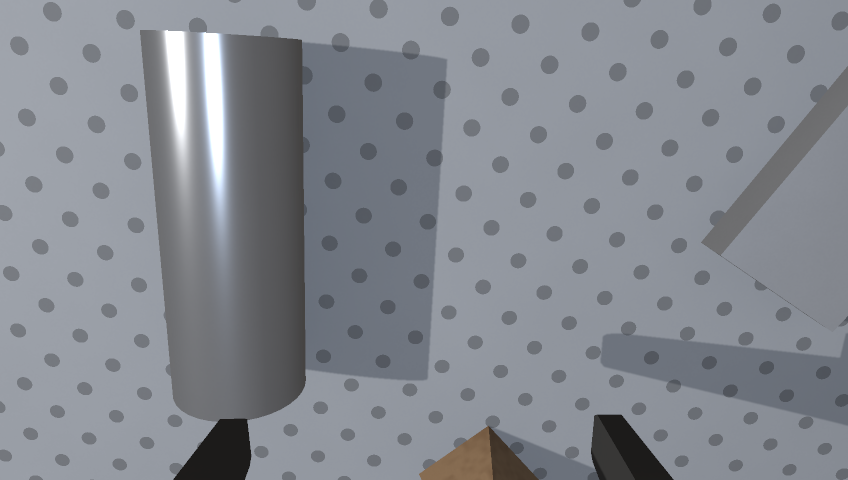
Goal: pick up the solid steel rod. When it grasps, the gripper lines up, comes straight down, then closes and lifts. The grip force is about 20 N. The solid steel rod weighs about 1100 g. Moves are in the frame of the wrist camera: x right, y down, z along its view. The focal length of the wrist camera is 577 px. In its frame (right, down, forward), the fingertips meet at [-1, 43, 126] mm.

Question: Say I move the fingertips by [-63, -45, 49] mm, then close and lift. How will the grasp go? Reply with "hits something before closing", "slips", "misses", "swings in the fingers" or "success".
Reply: success
